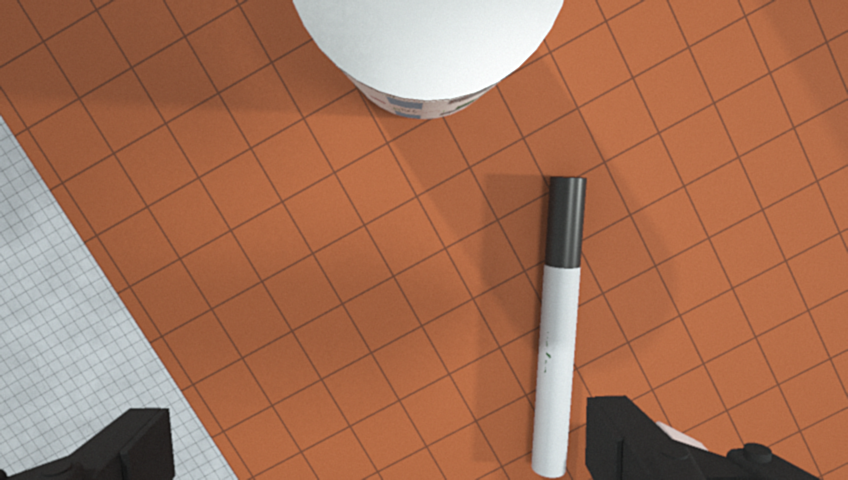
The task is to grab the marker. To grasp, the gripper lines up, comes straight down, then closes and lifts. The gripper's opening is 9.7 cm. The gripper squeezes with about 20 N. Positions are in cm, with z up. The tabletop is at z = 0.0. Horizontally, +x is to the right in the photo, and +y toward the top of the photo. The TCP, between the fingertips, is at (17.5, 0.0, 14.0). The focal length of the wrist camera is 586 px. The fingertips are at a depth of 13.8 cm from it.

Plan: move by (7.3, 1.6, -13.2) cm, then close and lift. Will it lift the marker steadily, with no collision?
Yes

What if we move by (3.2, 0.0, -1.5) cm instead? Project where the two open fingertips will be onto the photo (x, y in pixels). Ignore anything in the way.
(321, 411) and (690, 401)

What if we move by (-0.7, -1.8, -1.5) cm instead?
(176, 474) and (540, 464)

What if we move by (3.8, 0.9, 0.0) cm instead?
(335, 406) and (748, 395)
